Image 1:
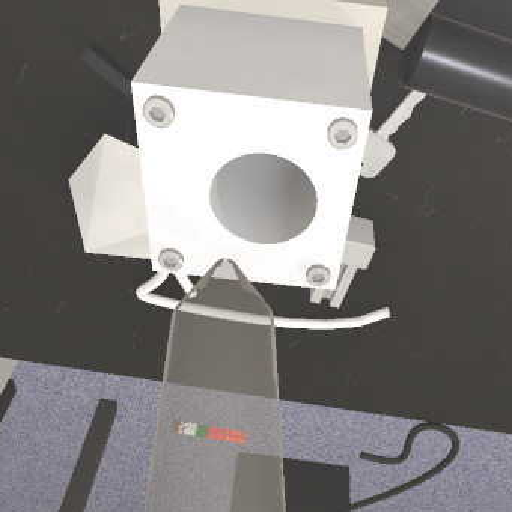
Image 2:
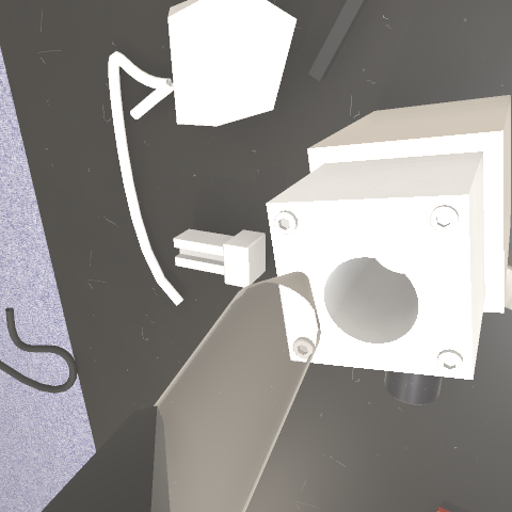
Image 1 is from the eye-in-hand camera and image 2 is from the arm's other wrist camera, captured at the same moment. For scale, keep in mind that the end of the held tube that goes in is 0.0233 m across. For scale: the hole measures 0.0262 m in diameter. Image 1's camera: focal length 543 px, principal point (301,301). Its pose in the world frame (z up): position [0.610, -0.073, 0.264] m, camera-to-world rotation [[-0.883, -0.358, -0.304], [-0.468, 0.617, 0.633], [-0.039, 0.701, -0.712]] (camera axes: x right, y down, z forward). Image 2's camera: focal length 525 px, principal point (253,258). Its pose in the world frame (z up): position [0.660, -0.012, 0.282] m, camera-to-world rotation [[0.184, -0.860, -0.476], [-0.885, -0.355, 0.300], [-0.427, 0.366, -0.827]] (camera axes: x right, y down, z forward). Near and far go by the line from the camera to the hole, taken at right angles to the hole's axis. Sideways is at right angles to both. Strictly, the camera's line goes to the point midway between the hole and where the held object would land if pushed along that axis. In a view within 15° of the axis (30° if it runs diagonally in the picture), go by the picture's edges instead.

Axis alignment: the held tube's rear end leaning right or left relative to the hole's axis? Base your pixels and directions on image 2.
right

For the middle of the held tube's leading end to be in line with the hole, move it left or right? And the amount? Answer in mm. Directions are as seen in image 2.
18.8 mm right

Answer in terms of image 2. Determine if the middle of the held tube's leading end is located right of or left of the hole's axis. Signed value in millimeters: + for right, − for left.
-18.8

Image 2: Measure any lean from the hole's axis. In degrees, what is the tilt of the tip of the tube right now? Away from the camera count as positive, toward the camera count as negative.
-3°
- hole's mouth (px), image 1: (263,201)
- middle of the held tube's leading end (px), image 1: (225,267)
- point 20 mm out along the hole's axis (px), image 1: (255,254)
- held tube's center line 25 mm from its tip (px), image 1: (222,337)
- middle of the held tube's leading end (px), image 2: (299,280)
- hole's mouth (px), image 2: (369,301)
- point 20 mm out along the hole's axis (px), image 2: (349,337)
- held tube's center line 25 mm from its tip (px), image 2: (268,333)
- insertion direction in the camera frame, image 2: [0.43, -0.37, 0.83]
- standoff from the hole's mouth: 5.5 mm
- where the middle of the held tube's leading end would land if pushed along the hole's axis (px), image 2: (306,272)
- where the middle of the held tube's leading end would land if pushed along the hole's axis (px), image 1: (228,253)

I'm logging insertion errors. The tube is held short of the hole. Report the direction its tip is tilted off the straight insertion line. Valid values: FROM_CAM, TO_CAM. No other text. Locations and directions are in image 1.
FROM_CAM

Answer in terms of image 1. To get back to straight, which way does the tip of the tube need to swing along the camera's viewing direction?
Toward the camera
